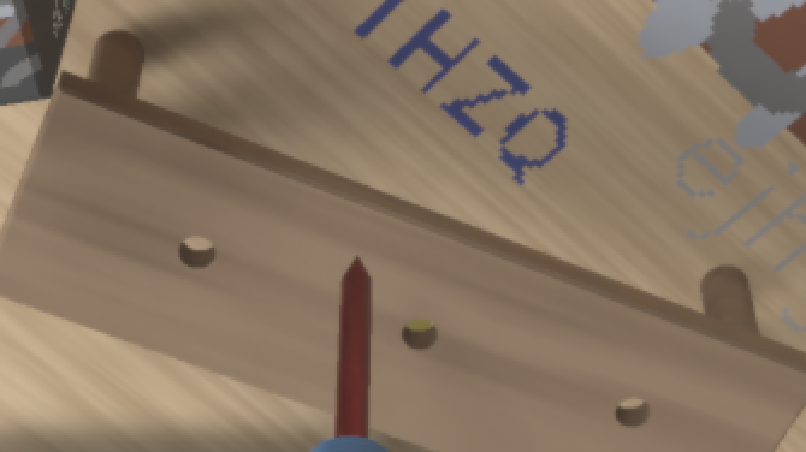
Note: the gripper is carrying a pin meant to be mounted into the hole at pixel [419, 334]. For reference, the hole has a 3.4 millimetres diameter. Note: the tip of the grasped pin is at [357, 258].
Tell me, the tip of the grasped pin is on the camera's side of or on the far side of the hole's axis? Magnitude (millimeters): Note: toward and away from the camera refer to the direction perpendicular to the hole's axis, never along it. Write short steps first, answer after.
Tip at [357, 258], hole at [419, 334]
Gap along the axis ≈ 10.2 mm
Pushed straight in, it lands at [359, 199]
Its miss has a component of 134.6 px towards the camera
Scale that way ≈ 9.17 px/mm
Offset = 134.6 / 9.17 = 14.7 mm
Final answer: Camera's side, 14.7 mm
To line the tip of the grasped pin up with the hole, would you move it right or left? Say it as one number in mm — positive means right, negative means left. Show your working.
Tip at [357, 258], hole at [419, 334]
Gap along the axis ≈ 10.2 mm
Pushed straight in, it lands at [359, 199]
Its miss has a component of 62.1 px left
Scale that way ≈ 10.74 px/mm
Offset = 62.1 / 10.74 = 5.8 mm
Final answer: 5.8
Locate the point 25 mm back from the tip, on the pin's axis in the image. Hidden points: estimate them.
[351, 425]
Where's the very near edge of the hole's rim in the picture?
[420, 319]
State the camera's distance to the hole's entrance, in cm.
21.7 cm
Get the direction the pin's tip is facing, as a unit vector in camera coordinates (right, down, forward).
[0.03, -0.62, 0.78]
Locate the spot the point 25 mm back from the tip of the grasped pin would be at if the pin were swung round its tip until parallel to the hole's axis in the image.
[351, 425]
